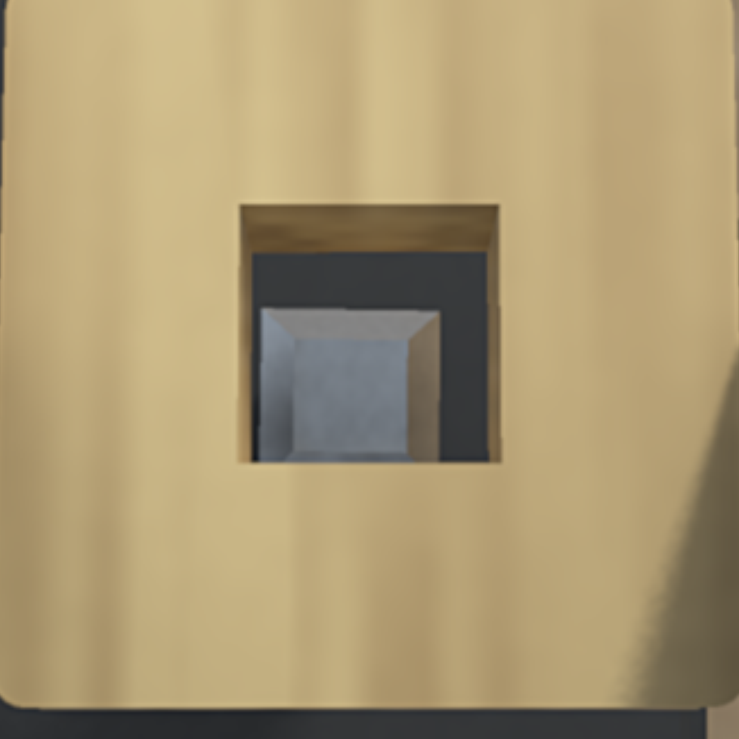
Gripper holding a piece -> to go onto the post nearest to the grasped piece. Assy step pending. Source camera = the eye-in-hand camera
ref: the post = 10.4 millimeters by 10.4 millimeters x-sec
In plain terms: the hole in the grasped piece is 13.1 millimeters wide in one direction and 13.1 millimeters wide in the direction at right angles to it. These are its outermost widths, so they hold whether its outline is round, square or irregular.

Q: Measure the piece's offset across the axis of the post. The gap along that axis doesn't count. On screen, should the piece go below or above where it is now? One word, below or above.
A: below

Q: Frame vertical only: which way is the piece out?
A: Toward the top

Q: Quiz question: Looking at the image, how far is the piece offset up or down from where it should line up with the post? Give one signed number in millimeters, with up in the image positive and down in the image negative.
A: +1.1 mm

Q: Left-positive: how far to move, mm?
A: 1.0 mm

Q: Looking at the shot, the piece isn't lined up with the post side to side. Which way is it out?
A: Right

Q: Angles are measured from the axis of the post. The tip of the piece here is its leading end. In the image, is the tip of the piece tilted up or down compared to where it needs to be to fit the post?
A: down
